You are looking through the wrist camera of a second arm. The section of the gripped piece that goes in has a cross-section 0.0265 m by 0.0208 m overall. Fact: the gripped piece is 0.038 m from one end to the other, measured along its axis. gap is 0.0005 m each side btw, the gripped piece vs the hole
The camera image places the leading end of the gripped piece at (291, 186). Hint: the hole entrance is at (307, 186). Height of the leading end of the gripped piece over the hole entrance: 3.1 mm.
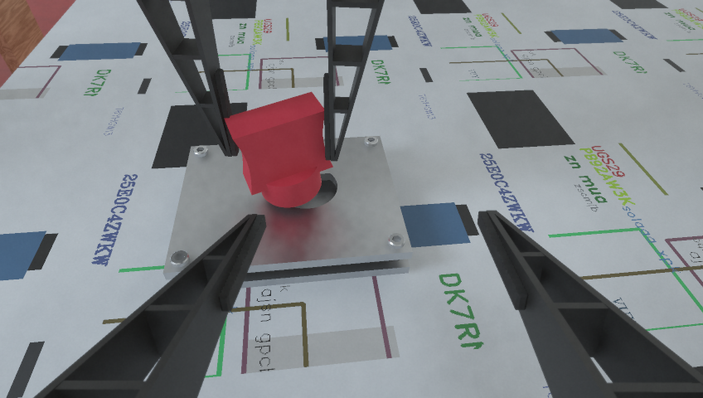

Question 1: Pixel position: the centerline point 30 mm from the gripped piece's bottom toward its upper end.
(278, 131)
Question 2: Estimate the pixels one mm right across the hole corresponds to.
2.2
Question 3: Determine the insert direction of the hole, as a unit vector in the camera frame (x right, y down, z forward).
[-0.02, 0.71, 0.71]
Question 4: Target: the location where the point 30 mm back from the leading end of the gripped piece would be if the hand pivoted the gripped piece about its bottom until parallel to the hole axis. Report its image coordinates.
(286, 130)
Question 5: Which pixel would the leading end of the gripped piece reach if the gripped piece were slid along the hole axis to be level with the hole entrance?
(292, 191)
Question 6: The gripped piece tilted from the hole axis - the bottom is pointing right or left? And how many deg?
right, 6 degrees
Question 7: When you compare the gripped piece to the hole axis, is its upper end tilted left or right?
left
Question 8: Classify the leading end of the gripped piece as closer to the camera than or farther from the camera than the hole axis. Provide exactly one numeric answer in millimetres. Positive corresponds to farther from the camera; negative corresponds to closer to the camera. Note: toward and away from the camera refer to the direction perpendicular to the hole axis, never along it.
-3
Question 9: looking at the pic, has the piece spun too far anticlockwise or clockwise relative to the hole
anticlockwise
